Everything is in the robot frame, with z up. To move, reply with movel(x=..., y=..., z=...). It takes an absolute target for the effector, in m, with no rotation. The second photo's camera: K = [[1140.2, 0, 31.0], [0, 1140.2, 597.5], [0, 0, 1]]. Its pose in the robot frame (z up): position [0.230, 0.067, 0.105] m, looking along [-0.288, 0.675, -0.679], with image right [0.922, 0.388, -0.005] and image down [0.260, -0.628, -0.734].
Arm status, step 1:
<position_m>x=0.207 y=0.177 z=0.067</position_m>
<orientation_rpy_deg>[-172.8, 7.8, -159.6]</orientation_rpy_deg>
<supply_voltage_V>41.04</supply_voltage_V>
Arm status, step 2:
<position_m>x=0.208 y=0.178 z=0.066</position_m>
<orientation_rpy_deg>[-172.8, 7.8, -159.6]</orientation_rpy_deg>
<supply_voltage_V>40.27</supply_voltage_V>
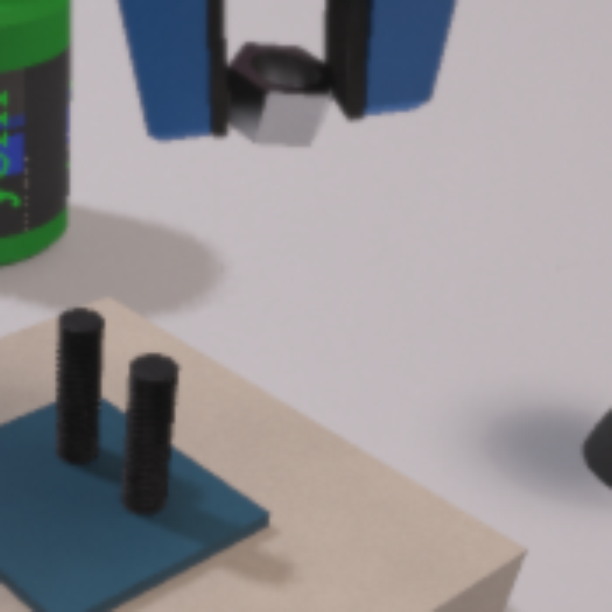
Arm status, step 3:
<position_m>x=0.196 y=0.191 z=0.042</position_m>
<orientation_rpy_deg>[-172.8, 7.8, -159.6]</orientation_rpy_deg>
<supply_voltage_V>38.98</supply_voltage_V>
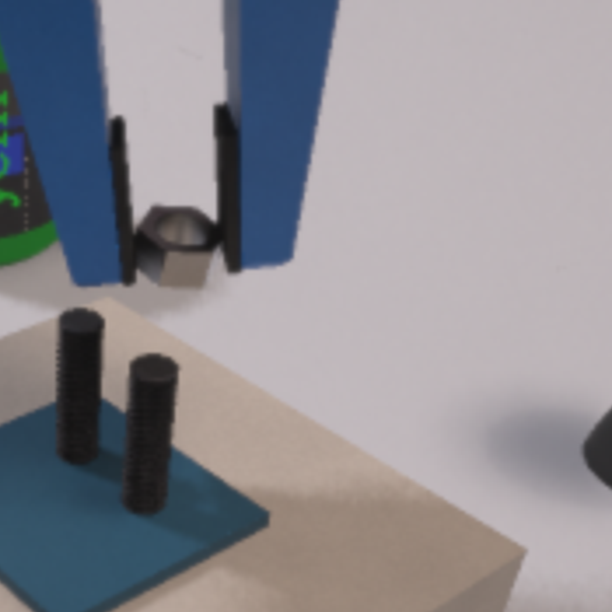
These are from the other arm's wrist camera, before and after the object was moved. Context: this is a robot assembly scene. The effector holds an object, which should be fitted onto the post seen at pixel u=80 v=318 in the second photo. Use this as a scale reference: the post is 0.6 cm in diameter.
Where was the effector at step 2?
x=0.208 y=0.178 z=0.066
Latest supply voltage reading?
38.98 V
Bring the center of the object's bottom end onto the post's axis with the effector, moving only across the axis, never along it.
movel(x=0.187, y=0.185, z=0.042)
